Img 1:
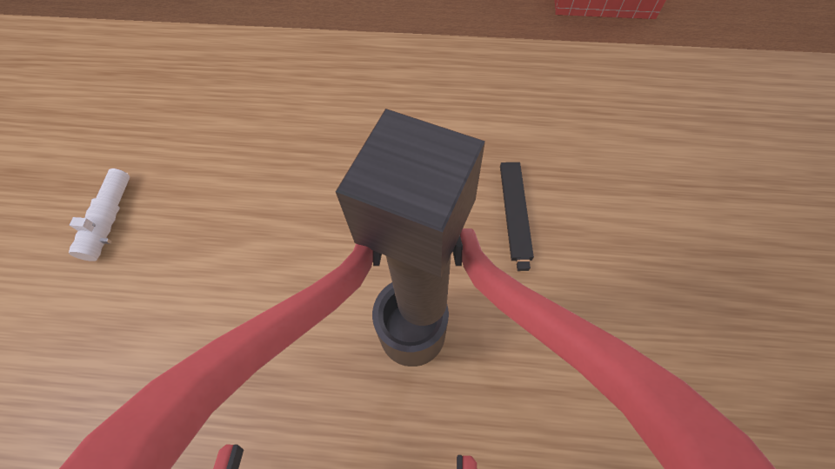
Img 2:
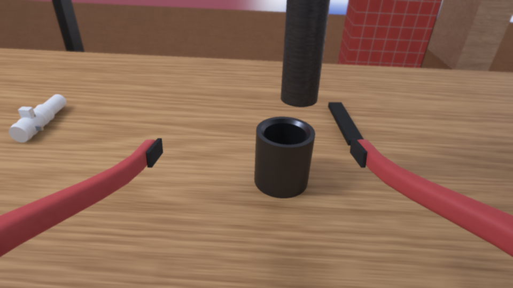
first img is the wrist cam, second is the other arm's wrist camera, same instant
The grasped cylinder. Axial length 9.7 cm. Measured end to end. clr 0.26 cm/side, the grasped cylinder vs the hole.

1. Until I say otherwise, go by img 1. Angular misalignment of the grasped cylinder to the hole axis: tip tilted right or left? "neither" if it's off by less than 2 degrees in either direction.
neither

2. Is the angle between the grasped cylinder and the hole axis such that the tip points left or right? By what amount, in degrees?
1 degree right
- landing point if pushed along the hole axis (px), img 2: [295, 131]
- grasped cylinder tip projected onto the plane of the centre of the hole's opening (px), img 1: [422, 315]
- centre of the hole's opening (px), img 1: [410, 313]

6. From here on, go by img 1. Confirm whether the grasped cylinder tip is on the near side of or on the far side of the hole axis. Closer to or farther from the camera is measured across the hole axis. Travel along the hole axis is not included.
near side
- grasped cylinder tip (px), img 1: [422, 301]
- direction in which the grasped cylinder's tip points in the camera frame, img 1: [0.03, 0.44, 0.90]
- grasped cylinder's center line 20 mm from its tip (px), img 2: [302, 63]
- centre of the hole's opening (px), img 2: [285, 130]
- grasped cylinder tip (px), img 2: [298, 98]

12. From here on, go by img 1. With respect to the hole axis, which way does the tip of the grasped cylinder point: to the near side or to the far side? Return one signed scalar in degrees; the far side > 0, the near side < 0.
0

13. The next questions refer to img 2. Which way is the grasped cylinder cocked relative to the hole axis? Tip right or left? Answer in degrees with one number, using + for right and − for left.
1
